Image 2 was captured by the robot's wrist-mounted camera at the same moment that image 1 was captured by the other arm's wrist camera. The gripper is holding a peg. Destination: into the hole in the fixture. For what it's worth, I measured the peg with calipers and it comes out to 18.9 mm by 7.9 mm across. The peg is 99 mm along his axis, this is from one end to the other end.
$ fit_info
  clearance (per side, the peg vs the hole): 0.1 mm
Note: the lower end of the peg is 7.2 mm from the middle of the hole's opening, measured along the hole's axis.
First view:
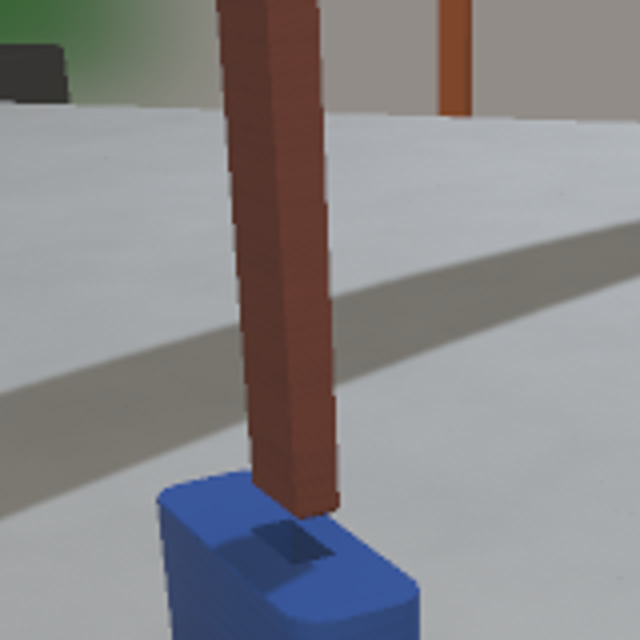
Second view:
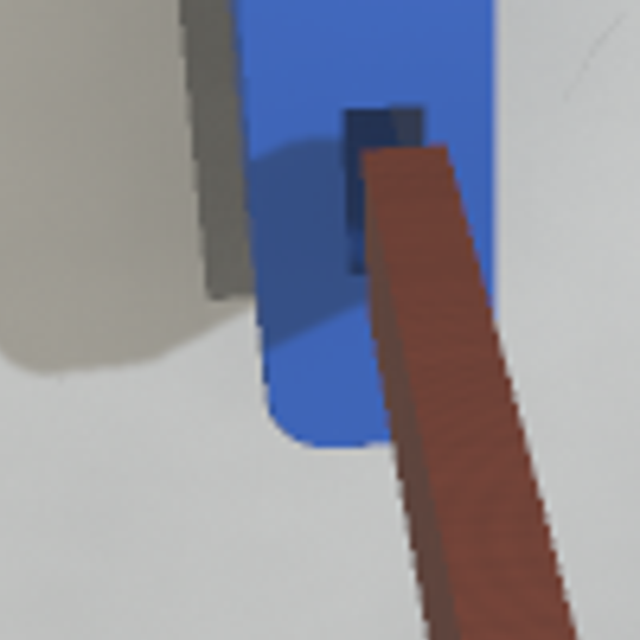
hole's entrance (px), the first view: [291, 541]
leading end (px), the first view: [295, 500]
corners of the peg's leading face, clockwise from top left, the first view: [259, 489], [291, 482], [332, 512], [299, 520]
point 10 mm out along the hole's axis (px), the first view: [288, 486]
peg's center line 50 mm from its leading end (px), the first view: [277, 190]
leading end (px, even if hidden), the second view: [405, 227]
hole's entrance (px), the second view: [386, 191]
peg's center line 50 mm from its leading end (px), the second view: [474, 541]
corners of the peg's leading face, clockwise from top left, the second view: [371, 153], [435, 149], [437, 298], [376, 302]
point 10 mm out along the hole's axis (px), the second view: [397, 240]
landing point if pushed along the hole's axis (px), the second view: [397, 192]
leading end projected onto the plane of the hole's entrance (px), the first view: [297, 540]
